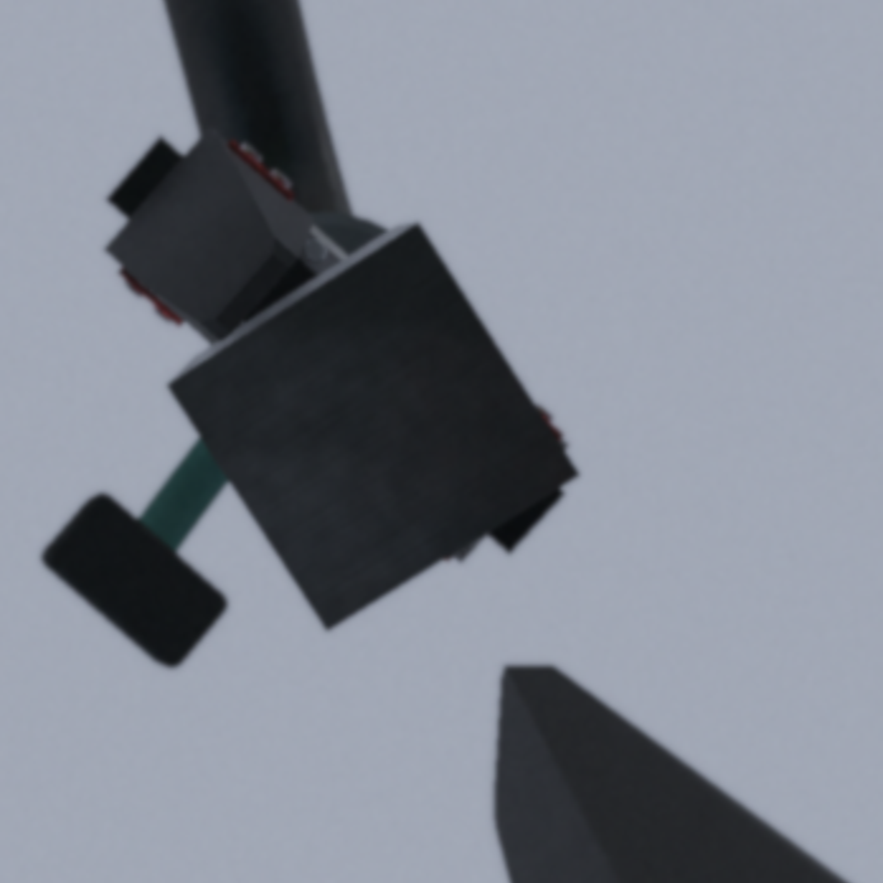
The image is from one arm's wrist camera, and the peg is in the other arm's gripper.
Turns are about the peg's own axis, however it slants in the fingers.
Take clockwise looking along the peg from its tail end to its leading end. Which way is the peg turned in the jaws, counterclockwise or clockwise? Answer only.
counterclockwise
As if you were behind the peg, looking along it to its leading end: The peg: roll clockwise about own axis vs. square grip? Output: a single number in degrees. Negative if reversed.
-16
